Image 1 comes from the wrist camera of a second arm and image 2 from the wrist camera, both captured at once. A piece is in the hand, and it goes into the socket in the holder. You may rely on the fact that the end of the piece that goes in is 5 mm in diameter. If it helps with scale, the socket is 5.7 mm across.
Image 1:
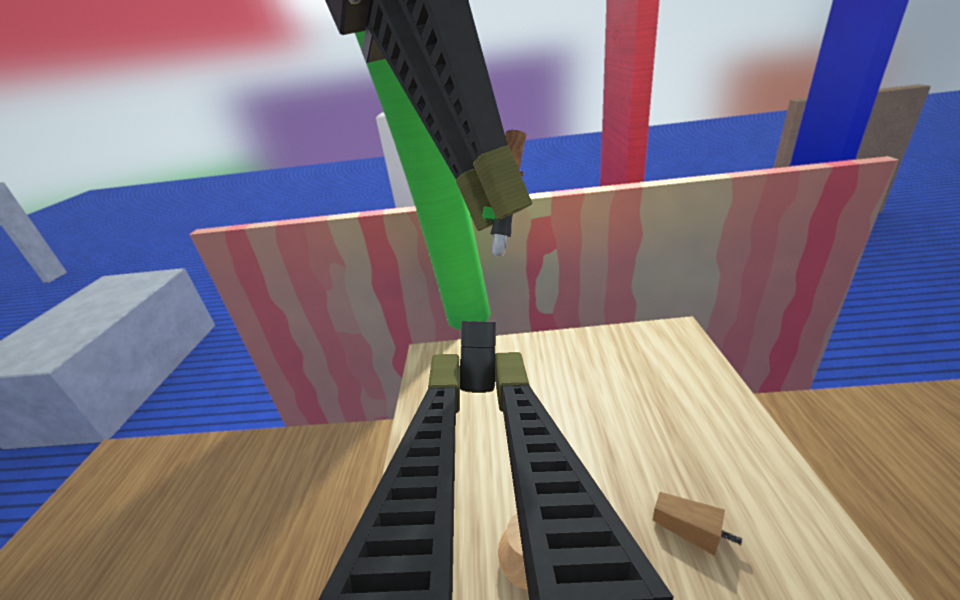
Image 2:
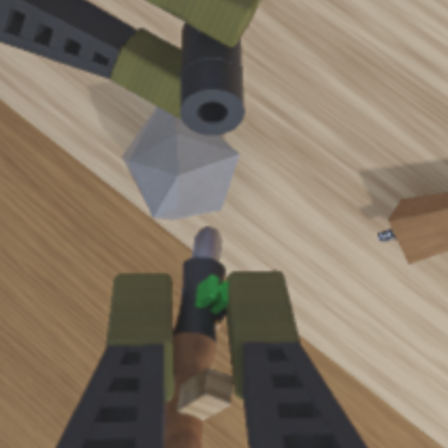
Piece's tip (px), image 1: (497, 256)
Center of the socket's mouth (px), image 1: (478, 321)
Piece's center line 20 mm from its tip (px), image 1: (505, 200)
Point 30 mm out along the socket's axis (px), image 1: (480, 236)
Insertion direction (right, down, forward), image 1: [-0.03, 1.00, -0.04]
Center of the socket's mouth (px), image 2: (212, 113)
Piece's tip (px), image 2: (209, 231)
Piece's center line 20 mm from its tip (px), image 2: (194, 334)
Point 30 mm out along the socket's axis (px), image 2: (214, 240)
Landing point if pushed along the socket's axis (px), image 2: (208, 135)
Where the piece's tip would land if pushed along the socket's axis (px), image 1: (495, 321)
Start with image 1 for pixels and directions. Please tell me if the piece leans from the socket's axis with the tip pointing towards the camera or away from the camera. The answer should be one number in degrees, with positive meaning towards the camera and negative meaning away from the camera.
-5
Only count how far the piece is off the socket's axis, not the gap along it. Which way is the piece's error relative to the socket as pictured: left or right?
Right
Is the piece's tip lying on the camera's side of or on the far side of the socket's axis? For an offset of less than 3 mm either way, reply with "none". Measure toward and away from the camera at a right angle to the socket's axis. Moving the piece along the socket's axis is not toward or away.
none
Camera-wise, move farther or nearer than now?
Nearer
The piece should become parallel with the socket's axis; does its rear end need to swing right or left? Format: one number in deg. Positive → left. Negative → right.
7
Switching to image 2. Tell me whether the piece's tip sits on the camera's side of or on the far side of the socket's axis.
Far side
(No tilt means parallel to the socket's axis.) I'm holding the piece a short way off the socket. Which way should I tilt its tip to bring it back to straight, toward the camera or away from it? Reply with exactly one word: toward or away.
away
